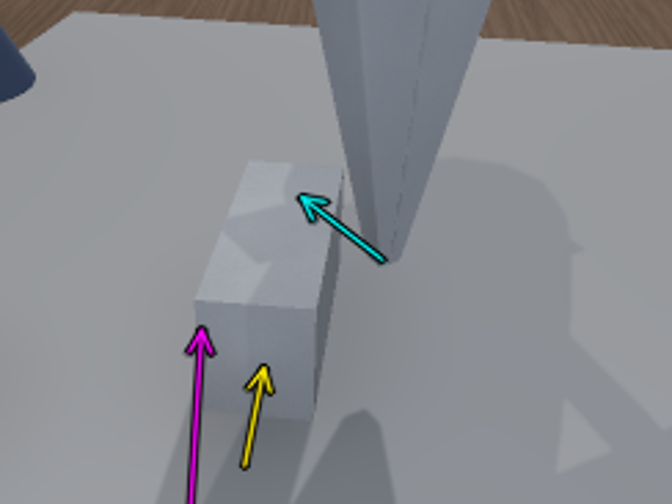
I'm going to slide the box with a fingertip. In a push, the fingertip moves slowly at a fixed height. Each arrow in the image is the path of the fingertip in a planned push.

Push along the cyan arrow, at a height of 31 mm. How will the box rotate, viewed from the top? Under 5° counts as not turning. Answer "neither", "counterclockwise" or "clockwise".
counterclockwise
